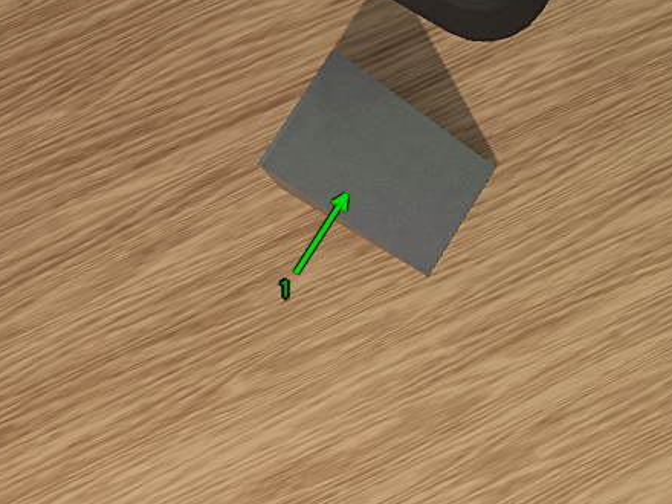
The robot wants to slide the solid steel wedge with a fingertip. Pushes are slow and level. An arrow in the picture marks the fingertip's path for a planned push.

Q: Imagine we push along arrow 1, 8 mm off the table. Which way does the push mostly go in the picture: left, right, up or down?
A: up

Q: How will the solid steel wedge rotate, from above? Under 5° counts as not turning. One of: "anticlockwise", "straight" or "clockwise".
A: straight
